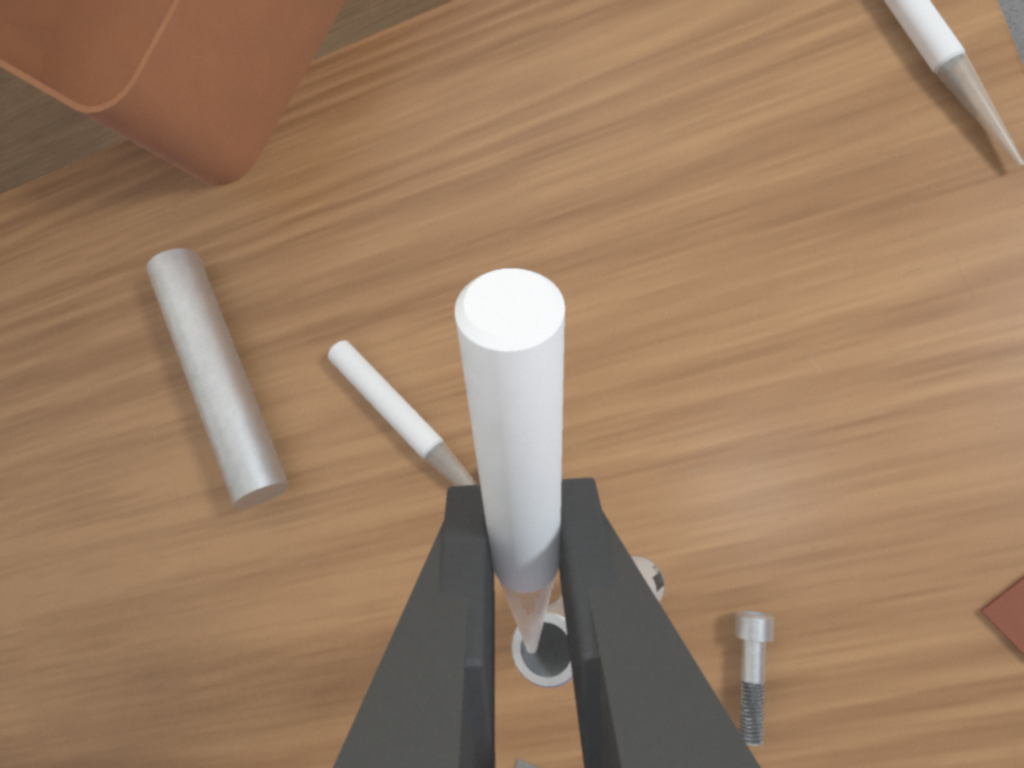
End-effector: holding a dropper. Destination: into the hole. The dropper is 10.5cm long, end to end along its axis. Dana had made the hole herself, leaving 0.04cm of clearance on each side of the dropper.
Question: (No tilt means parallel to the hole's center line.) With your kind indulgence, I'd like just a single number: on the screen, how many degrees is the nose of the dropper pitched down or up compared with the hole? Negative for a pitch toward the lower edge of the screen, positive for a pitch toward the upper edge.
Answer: -28.3°
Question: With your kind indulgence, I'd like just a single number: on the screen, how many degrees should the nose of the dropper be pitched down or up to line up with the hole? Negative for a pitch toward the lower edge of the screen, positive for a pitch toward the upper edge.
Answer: +28.3°
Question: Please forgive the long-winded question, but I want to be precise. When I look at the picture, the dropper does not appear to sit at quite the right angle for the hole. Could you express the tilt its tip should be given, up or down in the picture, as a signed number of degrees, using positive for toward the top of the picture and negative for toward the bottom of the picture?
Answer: +28.3°
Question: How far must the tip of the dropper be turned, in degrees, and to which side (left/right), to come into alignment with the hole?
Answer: 13.0 degrees, right
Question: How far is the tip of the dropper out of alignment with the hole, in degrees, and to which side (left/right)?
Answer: 13.0 degrees, left
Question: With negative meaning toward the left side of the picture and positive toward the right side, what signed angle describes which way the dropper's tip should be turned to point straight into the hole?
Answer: +13.0°
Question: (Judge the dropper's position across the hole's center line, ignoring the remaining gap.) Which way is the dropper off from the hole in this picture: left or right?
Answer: left
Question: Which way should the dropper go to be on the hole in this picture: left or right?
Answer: right
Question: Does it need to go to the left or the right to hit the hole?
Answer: right
